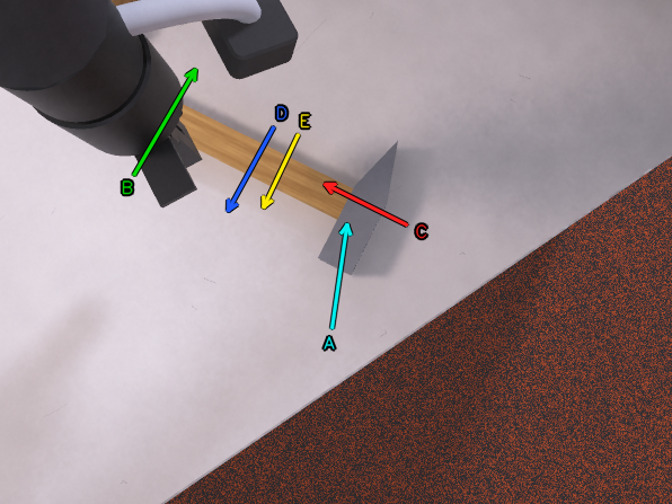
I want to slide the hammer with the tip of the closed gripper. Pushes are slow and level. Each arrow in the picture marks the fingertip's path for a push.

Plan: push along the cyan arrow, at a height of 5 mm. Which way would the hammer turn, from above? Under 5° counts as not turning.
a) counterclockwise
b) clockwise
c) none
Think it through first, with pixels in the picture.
The push goes from [332, 327] to [347, 224].
In the picture, it goes mostly up.
The center of mass is at [347, 209].
The push's line passes through the center of mass.
Pushing up, through the center of mass, slides it with almost no turn.
Answer: c
